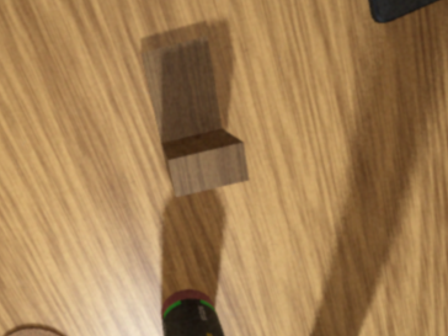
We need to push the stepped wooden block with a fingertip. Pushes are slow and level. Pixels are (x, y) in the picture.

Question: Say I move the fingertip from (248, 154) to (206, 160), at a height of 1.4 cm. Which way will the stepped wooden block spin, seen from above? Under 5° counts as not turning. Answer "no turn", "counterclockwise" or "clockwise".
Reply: clockwise
